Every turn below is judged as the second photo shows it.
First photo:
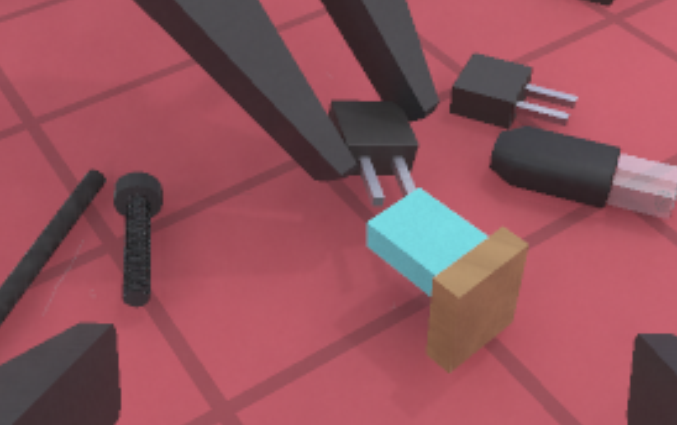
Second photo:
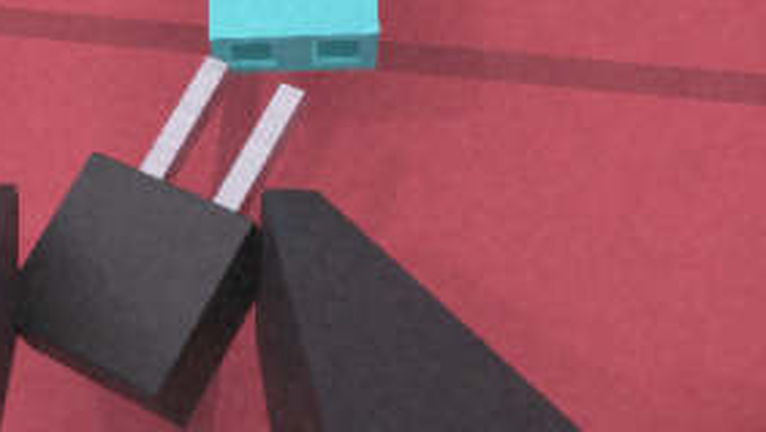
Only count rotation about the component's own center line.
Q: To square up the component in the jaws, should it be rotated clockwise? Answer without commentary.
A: yes
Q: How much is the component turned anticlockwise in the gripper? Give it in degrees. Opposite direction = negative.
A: 20.1
